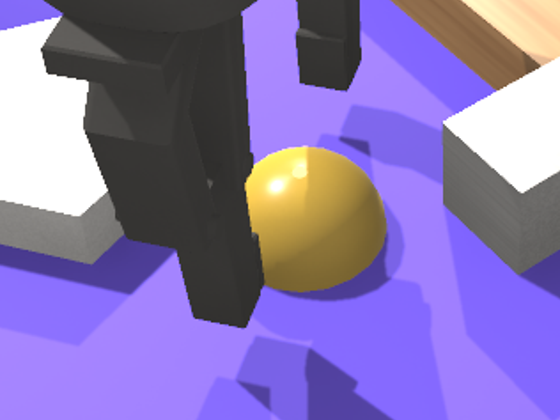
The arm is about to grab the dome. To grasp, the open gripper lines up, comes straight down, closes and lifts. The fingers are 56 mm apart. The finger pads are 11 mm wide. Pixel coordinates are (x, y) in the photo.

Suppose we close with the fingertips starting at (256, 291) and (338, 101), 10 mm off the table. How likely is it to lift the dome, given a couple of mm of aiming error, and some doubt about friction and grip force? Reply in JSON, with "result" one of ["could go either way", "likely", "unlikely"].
{"result": "could go either way"}
